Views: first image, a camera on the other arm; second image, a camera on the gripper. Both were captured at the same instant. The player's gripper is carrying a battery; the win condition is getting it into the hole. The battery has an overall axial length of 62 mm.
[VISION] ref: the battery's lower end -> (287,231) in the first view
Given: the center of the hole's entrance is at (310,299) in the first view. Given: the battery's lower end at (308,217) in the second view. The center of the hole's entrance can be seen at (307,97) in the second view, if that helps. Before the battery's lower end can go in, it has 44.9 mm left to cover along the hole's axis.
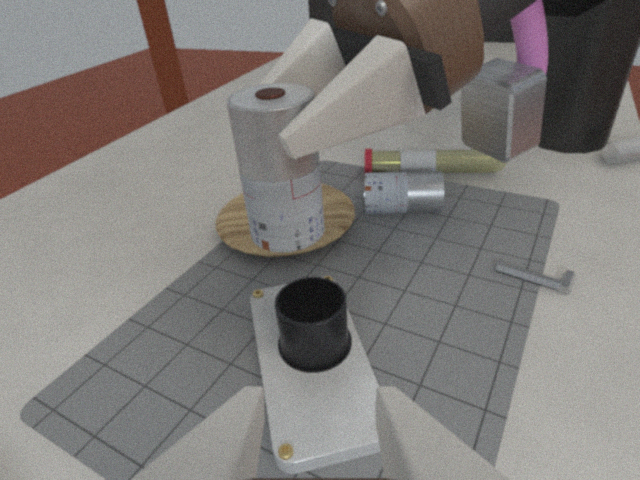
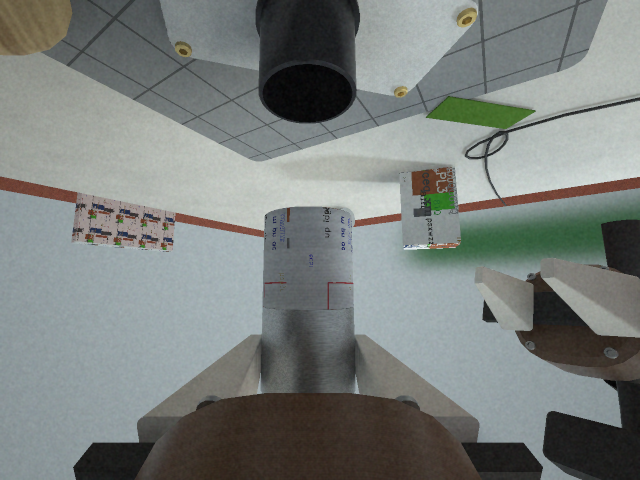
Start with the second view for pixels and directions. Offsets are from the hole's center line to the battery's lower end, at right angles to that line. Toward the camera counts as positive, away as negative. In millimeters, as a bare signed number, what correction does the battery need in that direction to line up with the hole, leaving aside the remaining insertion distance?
7.5
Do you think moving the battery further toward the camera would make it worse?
No
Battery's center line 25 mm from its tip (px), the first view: (281,181)
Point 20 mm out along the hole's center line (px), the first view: (307,268)
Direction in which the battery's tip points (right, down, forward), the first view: [0.07, 0.82, 0.57]
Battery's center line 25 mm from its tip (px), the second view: (308,283)
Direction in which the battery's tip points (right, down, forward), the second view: [0.00, -0.99, 0.16]
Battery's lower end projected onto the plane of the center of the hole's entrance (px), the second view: (308,109)
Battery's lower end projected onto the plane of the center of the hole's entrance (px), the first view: (297,304)
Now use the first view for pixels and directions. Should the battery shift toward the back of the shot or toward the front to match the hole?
Toward the back
